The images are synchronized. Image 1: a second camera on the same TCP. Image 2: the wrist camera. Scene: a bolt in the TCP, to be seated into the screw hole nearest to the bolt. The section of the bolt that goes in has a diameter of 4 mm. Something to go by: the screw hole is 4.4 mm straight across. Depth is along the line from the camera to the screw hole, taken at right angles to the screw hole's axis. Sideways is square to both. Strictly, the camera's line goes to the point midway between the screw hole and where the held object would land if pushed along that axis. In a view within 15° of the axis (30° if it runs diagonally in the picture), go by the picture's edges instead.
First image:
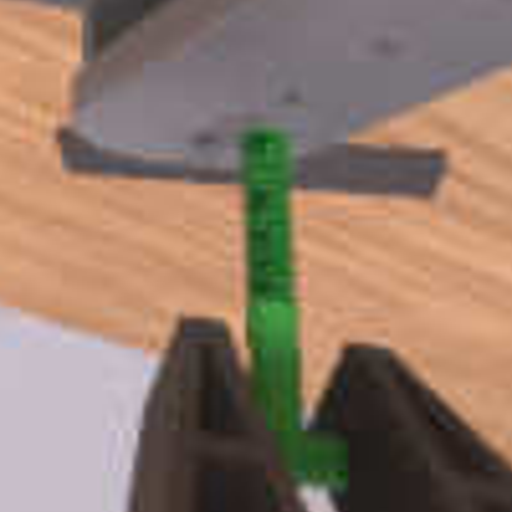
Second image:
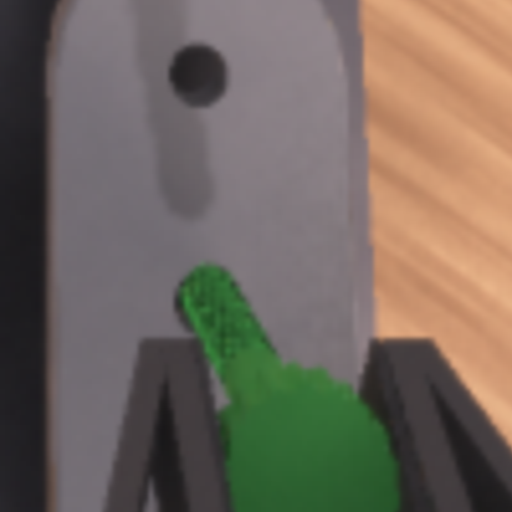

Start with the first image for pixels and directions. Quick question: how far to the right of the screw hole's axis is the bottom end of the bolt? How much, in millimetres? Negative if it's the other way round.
-1

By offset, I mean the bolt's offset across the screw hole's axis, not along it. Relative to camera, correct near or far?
Near

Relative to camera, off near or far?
Far

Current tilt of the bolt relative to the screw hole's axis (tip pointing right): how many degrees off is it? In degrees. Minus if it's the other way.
0
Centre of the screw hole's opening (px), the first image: [270, 98]
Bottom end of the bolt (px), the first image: [264, 133]
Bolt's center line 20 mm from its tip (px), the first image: [275, 396]
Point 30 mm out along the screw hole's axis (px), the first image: [290, 507]
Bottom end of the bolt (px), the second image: [209, 293]
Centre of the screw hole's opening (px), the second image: [205, 303]
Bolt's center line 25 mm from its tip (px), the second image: [308, 480]
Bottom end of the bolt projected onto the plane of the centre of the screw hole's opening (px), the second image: [202, 279]
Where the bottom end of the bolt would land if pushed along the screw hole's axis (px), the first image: [263, 103]
